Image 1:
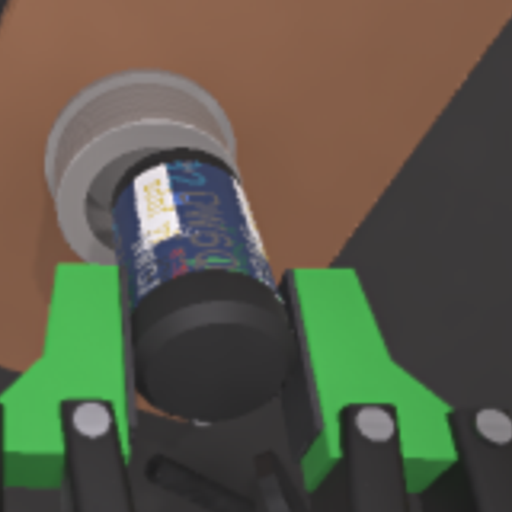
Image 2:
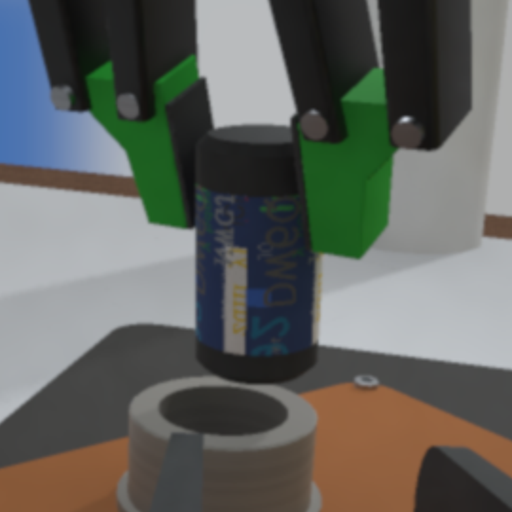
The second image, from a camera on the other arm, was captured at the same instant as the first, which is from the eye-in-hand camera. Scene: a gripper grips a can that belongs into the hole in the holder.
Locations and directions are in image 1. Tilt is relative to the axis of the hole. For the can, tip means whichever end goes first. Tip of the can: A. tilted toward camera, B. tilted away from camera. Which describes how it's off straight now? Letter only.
A
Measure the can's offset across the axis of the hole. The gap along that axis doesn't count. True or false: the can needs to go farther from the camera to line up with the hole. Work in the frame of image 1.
True
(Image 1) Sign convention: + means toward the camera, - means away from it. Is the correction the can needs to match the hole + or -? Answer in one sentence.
The correction is -.
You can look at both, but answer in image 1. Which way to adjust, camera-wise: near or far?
Far.
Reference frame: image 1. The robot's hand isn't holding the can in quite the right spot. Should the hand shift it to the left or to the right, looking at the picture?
It should shift it to the left.
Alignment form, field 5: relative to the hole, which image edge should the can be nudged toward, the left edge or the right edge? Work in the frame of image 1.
Left edge
